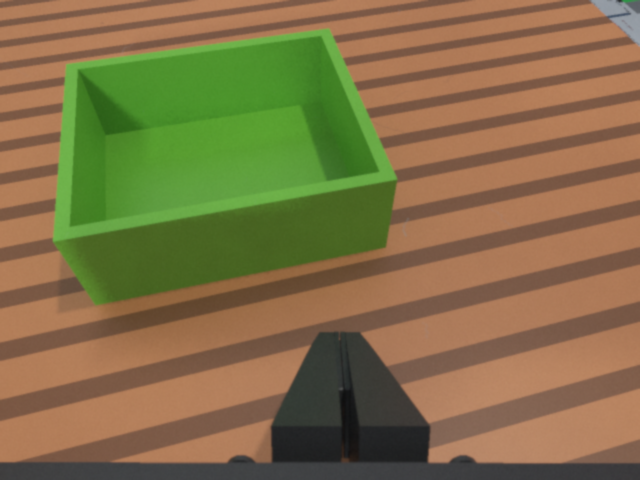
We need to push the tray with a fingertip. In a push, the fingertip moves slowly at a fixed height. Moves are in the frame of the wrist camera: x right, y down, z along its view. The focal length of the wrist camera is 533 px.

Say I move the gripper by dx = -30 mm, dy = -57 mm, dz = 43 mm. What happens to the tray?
It slides, and turns counterclockwise by about 5° (seen from above).

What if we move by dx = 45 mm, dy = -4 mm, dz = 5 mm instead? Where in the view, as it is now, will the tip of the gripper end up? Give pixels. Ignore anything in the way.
[505, 343]

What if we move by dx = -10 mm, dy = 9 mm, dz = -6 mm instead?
[300, 403]
